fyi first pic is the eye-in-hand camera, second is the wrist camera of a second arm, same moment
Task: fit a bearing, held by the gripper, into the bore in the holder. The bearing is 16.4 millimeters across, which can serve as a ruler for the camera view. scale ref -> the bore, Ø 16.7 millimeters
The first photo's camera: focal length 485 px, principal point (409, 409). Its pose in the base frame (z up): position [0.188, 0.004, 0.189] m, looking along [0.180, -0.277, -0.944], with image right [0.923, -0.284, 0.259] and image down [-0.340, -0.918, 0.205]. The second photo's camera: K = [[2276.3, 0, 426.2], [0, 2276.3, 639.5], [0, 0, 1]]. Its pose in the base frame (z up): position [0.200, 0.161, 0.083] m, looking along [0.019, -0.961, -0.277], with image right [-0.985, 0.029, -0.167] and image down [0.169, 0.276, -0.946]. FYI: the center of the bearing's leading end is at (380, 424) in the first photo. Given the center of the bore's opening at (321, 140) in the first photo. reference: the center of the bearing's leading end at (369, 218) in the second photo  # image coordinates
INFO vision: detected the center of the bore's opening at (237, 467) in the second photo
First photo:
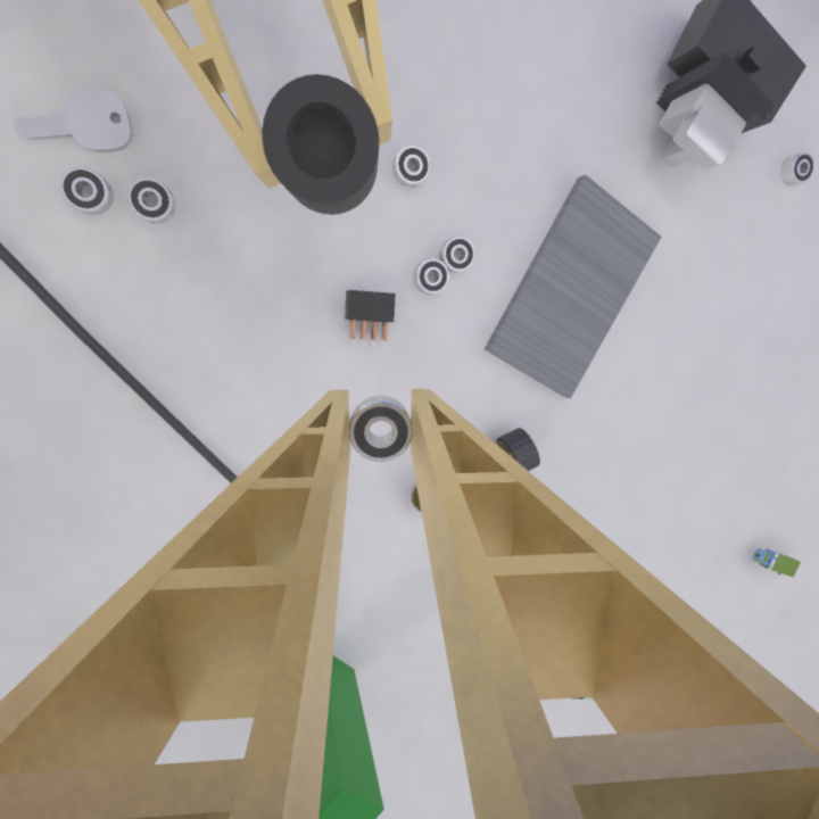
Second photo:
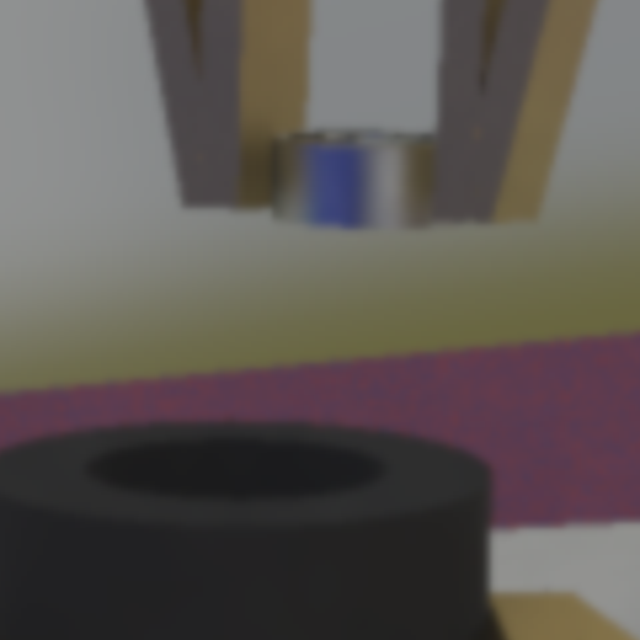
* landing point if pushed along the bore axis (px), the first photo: (379, 417)
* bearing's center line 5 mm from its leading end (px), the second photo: (370, 158)
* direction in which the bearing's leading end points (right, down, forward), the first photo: [-0.08, -0.27, 0.96]
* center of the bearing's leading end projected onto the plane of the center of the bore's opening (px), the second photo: (368, 298)
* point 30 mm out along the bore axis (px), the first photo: (306, 97)
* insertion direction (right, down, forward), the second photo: [-0.02, 0.96, 0.28]
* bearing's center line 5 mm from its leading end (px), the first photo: (380, 430)

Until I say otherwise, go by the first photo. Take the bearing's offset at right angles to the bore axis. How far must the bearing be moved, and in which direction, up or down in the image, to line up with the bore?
70.4 mm up

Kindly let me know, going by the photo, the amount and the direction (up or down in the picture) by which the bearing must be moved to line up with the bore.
Up, 70.4 mm

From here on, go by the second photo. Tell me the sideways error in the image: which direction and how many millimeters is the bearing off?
Right, 8.7 mm

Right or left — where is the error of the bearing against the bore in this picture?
Right
